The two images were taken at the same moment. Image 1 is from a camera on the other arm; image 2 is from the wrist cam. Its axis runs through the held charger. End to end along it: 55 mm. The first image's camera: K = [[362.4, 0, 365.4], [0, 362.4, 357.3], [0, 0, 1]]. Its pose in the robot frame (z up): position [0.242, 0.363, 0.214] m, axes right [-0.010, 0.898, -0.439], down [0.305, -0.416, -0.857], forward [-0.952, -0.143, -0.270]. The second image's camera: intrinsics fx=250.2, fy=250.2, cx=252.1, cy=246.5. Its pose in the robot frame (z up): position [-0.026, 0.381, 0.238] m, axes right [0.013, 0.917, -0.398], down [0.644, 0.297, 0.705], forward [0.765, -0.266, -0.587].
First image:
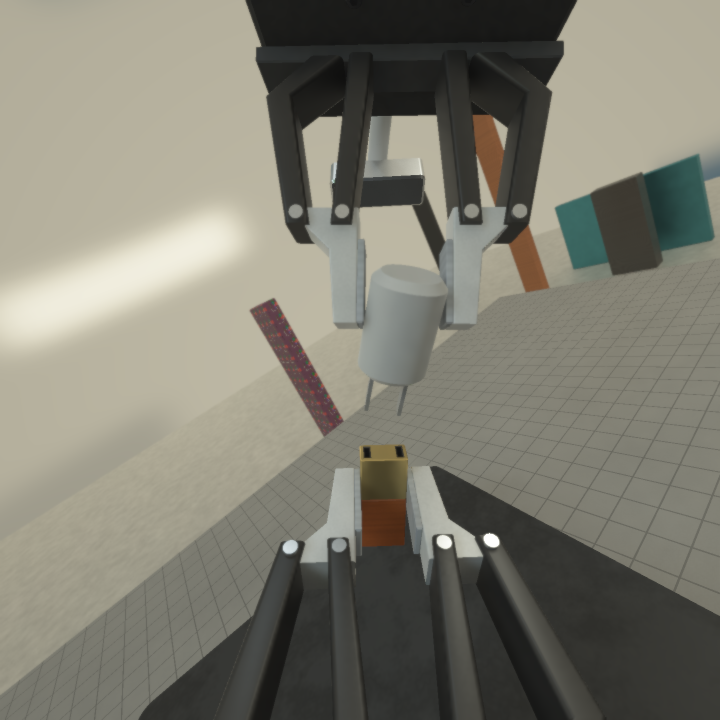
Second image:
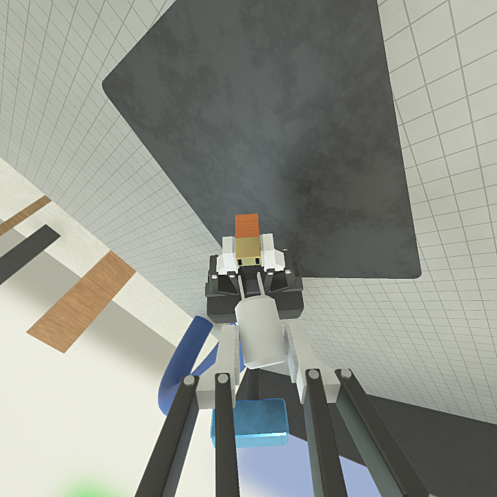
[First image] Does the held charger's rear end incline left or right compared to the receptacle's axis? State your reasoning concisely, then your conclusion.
Tip at (382, 409)
50 mm back along its center line: (408, 287)
If it were straight, that would be at (384, 280)
The difference has a component of 23.7 px right
At about 2.98 px/mm, that's 23.7 / 2.98 = 8.0 mm
Its rear end leans asin(8.0 / 50) = 9° that way, so its tip points left
So: right
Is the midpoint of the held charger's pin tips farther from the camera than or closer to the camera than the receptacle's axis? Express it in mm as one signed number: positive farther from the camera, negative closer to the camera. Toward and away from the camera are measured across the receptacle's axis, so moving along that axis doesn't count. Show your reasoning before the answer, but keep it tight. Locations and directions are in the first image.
The first image: tip at (382, 409), receptacle at (383, 451)
The second image: tip at (248, 275), receptacle at (248, 261)
Let g be the gap along the axis, d the offset away from the first image's camera, and s the offset to the right in the first image
s ≈ -0.6 mm
In the first image it looks 16.3 mm out along the axis: 0.82 g + 0.57 d = 16.3
In the second image it looks 8.8 mm out along the axis: 0.83 g - 0.56 d + 0.02 s = 8.8
Solving: g = 15.2 mm, d = 6.8 mm
So: 6.8
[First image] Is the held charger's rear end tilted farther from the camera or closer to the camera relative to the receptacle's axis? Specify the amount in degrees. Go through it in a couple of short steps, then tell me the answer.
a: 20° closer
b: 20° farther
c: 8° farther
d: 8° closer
If it were straight, the held charger would be seen about 62° from end-on
It's seen about 54° from end-on
Its rear end leans 62 - 54 = 8° closer to the camera, so its tip points farther from the camera
So: d
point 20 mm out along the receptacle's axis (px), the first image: (384, 406)
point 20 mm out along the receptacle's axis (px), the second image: (249, 286)
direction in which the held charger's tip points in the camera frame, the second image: [-0.20, -0.86, 0.47]
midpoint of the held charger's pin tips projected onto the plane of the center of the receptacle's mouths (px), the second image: (248, 256)
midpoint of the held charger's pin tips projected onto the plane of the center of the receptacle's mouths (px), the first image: (381, 442)
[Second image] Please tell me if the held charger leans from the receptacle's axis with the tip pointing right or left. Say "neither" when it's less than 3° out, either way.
left
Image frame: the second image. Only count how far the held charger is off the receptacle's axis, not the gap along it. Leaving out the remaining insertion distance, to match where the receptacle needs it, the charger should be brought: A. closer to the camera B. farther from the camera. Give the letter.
B
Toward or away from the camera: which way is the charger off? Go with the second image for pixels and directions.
Toward the camera
